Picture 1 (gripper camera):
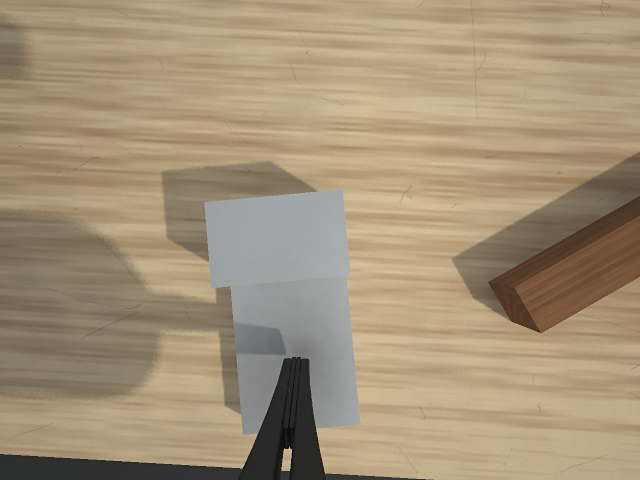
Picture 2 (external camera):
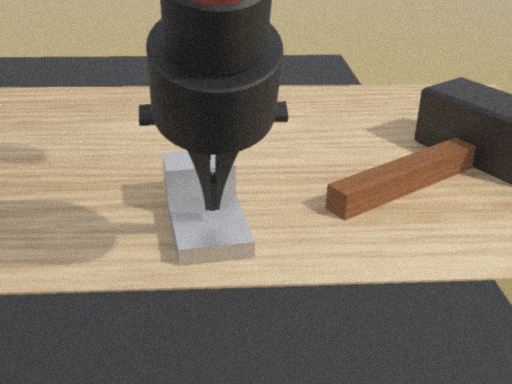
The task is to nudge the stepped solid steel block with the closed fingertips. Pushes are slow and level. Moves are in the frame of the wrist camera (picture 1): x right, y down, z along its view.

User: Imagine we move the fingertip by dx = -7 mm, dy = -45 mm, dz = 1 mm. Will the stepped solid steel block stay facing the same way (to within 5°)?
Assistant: Yes.
